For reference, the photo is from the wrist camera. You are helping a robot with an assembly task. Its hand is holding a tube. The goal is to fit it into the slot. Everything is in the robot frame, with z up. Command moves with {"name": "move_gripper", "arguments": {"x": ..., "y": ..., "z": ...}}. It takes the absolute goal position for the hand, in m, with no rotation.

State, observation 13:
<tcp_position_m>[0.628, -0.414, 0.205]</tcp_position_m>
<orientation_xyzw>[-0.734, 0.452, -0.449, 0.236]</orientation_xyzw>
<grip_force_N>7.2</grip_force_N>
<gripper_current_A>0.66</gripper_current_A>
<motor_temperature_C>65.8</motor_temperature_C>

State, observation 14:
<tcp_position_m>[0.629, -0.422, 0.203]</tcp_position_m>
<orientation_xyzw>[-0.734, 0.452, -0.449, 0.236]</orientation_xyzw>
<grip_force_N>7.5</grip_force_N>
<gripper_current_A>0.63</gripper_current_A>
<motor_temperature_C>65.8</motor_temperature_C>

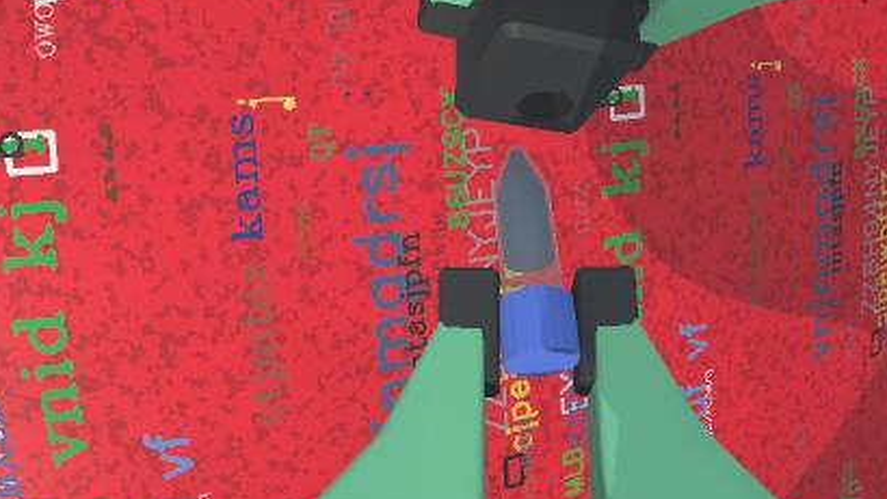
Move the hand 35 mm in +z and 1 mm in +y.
{"name": "move_gripper", "arguments": {"x": 0.629, "y": -0.421, "z": 0.238}}

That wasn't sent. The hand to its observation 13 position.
{"name": "move_gripper", "arguments": {"x": 0.628, "y": -0.414, "z": 0.205}}
